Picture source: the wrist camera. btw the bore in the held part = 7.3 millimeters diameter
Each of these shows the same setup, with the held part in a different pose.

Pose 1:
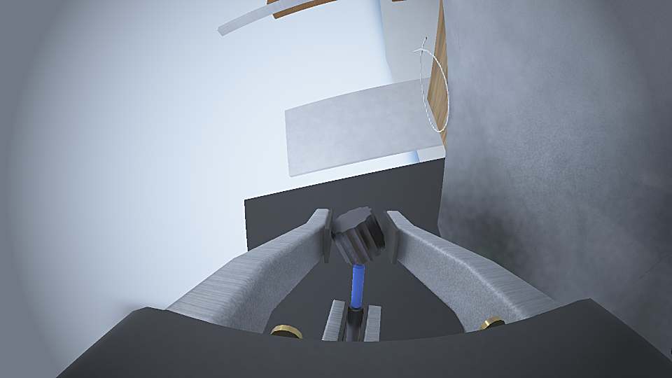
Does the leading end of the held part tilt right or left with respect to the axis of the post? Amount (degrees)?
right, 27°
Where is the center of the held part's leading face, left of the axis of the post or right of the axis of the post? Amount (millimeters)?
right, 3.3 mm
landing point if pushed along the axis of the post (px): [364, 263]

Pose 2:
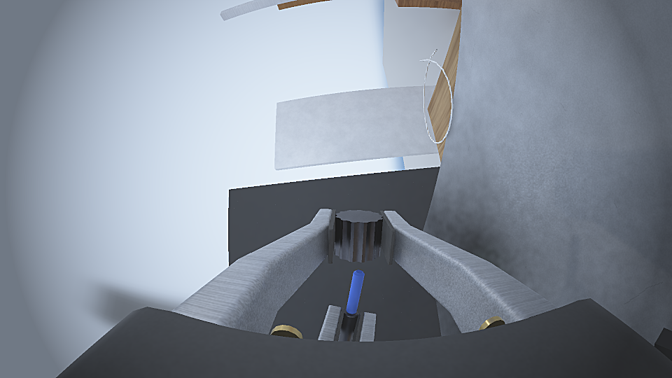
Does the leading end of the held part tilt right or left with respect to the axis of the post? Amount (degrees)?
right, 6°
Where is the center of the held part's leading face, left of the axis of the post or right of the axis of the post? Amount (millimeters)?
left, 3.3 mm
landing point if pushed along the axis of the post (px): [354, 269]

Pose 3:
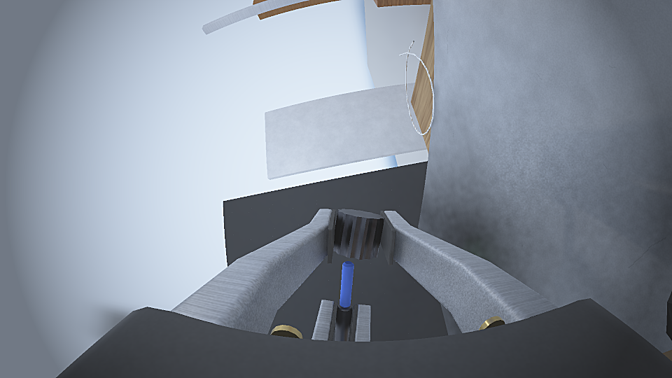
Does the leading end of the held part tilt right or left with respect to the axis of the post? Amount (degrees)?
left, 5°
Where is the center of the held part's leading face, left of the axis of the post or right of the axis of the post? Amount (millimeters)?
right, 3.3 mm
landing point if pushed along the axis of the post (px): [353, 262]

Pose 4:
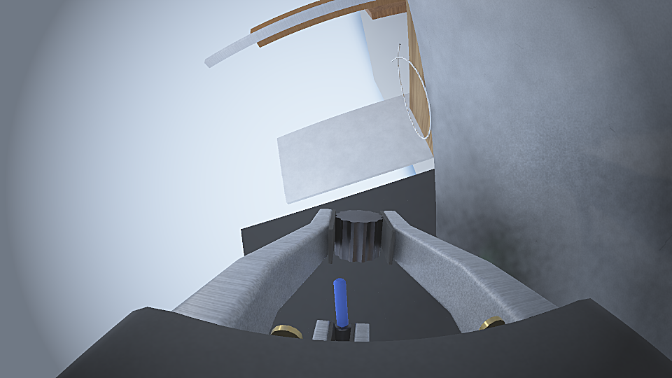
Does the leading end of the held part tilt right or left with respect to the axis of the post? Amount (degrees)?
left, 5°
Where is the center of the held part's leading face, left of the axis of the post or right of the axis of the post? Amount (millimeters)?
right, 11.3 mm
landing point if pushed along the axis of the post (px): [358, 270]

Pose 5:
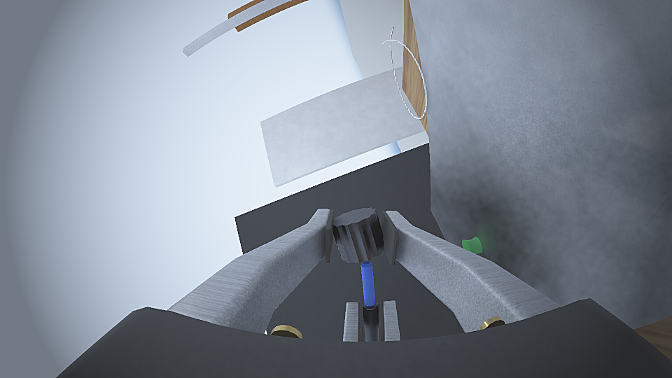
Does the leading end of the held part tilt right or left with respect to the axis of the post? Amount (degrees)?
right, 10°
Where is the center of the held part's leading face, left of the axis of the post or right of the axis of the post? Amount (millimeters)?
left, 1.1 mm
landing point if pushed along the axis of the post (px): [364, 261]
